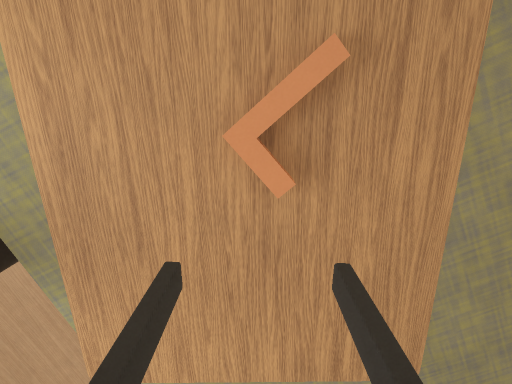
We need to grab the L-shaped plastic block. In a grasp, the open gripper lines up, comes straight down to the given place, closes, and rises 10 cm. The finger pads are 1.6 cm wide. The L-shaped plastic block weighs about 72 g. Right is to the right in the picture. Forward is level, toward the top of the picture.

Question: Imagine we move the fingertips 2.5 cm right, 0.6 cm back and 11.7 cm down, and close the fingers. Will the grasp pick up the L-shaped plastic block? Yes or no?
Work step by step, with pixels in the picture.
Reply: Open fingertips: (243, 208) and (325, 208)
Their height above the table: 1.3 cm
Way in: clear.
Between the pads: nothing. They close 0.5 cm to the side of it.
Answer: No

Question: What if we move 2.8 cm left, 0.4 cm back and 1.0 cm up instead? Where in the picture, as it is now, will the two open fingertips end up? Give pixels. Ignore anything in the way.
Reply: (119, 291) and (278, 293)

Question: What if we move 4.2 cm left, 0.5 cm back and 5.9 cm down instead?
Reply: (148, 233) and (253, 234)

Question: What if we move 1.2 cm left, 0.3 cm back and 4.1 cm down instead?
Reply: (181, 242) and (297, 243)

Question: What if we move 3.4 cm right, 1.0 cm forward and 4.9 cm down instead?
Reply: (249, 220) and (363, 221)

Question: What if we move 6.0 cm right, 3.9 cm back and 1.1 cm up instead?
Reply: (297, 352) and (448, 354)

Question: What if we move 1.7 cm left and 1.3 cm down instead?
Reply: (158, 260) and (295, 262)

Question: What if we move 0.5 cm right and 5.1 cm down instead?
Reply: (208, 232) and (319, 233)
